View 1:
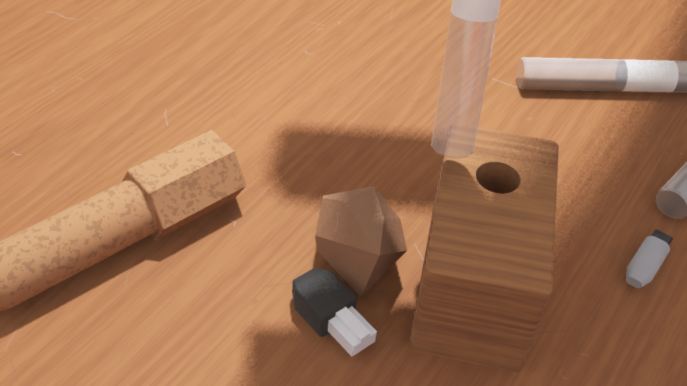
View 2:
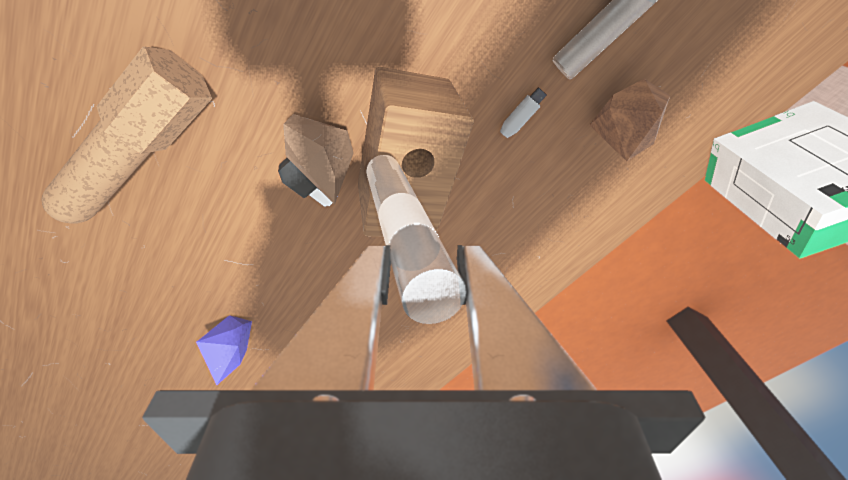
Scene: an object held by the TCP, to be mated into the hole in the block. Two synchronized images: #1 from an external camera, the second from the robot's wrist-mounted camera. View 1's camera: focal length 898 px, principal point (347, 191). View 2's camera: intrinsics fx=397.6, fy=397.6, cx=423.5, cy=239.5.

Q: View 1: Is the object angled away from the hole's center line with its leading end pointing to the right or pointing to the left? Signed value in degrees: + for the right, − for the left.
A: 3.0
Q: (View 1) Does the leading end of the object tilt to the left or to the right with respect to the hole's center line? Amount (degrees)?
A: right, 3.0°
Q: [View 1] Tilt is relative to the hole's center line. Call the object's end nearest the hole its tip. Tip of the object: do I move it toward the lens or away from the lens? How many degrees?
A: Away from the lens, 15.7°
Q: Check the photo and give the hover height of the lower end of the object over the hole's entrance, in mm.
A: 10.0 mm
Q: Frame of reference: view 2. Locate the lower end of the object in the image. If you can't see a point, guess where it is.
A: (383, 170)
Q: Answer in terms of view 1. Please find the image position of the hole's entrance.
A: (498, 177)
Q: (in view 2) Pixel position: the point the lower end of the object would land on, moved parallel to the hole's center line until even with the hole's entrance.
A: (381, 159)
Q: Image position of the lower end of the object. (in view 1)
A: (452, 149)
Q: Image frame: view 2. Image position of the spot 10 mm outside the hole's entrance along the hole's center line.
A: (421, 174)
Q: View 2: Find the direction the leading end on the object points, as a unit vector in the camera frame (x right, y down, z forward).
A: [-0.21, -0.45, 0.87]
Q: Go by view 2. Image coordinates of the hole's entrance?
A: (418, 163)
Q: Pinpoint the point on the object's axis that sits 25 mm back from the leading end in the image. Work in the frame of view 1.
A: (462, 88)
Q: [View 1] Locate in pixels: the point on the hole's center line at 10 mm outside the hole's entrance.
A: (503, 158)
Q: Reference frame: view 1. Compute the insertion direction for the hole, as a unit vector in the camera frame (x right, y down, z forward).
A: [-0.07, 0.69, 0.72]
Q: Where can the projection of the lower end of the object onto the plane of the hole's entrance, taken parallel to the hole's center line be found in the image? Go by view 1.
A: (448, 168)
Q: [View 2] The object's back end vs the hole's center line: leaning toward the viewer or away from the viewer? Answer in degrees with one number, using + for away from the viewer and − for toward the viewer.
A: -15.3
